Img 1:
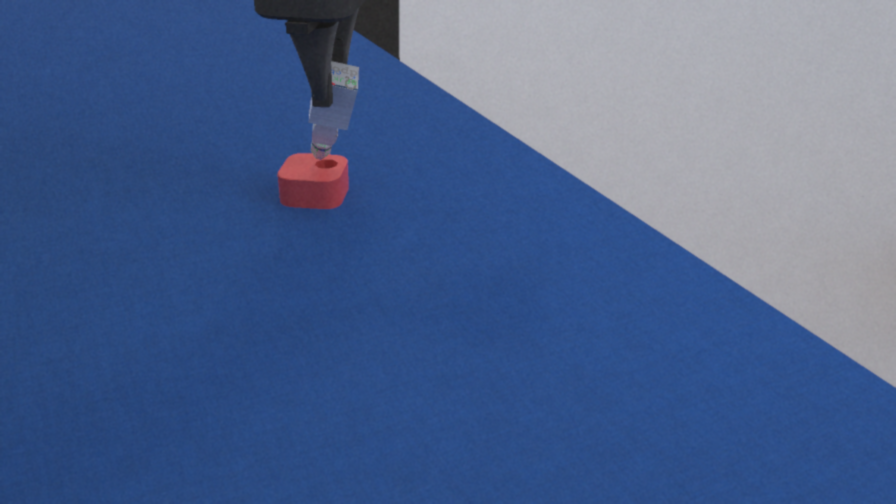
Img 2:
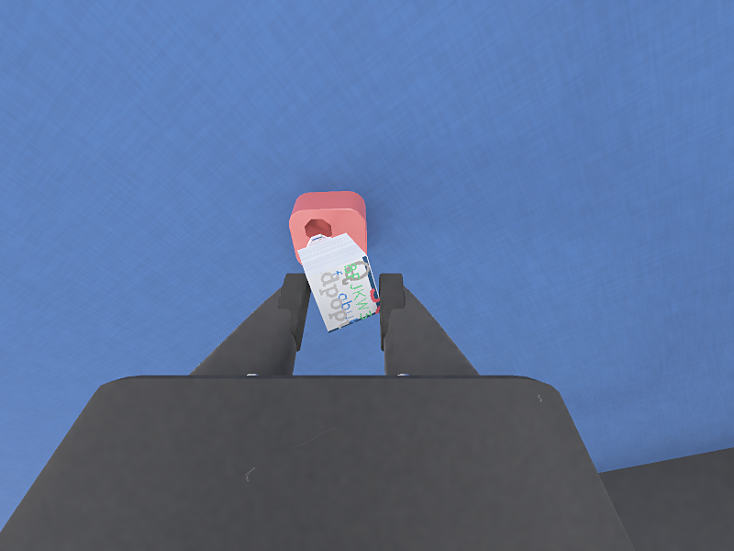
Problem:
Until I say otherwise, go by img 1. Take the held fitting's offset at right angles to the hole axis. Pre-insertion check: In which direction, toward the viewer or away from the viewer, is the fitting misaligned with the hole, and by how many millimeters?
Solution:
Away from the viewer, 1.5 mm

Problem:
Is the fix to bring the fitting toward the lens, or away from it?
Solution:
Toward the lens, 1.5 mm.

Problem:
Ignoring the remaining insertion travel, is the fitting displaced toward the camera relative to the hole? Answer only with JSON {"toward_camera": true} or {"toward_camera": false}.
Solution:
{"toward_camera": false}

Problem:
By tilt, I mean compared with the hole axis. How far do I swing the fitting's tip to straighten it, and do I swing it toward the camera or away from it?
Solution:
22°, toward the camera

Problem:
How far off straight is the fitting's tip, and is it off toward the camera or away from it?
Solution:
22°, away from the camera

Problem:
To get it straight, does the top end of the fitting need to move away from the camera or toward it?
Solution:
Away

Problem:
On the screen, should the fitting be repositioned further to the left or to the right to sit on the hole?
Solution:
It should be repositioned further to the right.

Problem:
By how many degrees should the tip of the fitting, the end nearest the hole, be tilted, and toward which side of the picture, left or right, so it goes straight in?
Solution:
12° to the right

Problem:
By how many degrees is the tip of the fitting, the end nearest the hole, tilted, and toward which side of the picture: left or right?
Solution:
12° to the left

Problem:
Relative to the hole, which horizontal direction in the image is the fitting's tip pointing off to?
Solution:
Left
